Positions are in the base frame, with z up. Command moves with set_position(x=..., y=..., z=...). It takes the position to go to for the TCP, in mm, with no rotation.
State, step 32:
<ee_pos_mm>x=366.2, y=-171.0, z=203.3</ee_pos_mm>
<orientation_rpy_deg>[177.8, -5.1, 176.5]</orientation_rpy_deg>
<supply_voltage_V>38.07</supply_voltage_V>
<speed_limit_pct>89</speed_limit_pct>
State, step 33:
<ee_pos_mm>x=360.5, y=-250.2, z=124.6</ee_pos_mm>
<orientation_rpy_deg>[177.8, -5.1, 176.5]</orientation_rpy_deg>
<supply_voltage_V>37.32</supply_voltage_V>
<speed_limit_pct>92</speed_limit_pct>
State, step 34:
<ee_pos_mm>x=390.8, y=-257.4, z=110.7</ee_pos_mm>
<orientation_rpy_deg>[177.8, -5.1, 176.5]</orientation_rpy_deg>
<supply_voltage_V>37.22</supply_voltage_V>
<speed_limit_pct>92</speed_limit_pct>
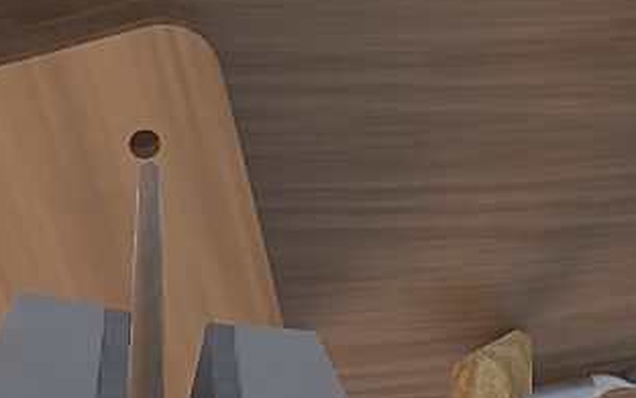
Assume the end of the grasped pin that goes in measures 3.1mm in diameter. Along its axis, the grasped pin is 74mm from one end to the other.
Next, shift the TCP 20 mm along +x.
set_position(x=410.8, y=-257.4, z=110.7)
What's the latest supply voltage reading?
37.22 V
